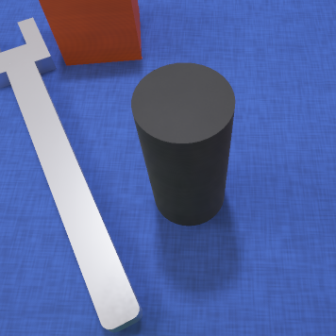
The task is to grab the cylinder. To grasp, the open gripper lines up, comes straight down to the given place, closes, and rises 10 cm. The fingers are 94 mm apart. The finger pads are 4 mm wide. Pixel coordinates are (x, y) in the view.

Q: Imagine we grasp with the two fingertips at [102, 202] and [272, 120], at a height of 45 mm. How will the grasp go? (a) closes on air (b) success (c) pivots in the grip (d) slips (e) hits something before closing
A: b
